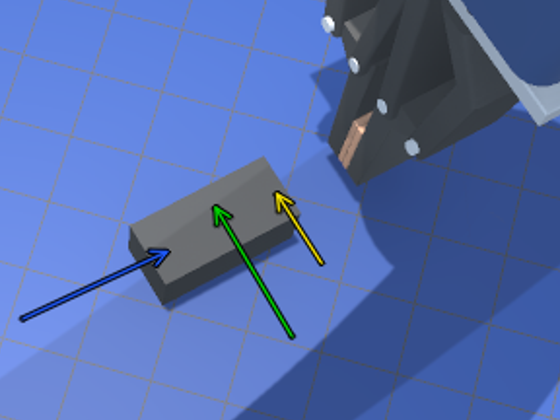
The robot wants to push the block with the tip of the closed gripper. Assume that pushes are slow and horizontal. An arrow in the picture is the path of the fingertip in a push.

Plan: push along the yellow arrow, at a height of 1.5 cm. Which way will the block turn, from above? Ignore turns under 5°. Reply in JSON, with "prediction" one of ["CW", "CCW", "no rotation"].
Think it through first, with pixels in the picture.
The push goes from [321, 263] to [277, 194].
In the picture, it goes mostly up.
The center of mass is at [212, 231]. Projected to the push's height, it's at [214, 225].
The push's line passes right of the center of mass.
Pushing up, right of the center of mass, turns it counterclockwise.
Answer: {"prediction": "CCW"}
